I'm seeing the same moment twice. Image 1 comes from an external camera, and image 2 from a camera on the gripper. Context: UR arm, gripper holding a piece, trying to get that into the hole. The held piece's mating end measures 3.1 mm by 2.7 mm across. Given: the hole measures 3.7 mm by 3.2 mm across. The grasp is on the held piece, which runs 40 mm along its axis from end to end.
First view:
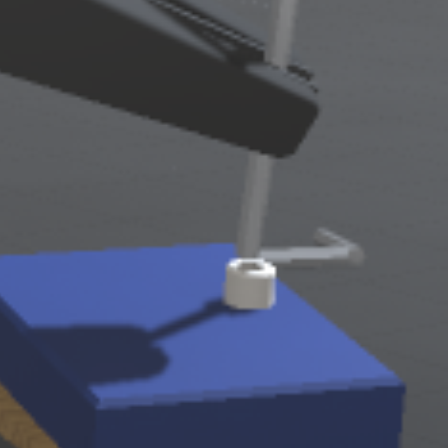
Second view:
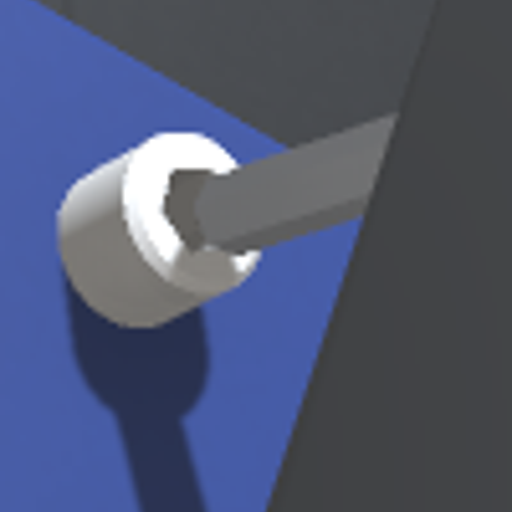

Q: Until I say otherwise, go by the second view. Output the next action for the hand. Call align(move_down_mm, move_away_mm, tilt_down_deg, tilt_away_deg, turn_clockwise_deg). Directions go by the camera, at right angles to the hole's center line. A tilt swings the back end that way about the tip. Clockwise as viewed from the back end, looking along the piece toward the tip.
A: align(-0.6, 0.5, -7, -6, -14)
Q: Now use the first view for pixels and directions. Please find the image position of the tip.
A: (246,256)
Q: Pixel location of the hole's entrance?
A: (250,266)
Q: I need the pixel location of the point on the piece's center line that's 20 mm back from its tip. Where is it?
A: (268,111)
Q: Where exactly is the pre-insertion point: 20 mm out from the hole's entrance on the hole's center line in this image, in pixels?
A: (262,112)
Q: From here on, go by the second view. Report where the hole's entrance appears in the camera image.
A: (200,209)
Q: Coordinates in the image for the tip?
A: (220,218)
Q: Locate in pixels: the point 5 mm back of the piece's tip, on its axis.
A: (317,185)
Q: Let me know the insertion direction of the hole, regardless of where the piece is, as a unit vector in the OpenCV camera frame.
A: [-0.64, 0.35, 0.68]
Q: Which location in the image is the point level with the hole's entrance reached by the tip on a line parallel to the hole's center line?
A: (199,228)
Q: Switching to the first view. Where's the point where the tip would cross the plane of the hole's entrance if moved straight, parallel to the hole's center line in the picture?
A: (246,266)
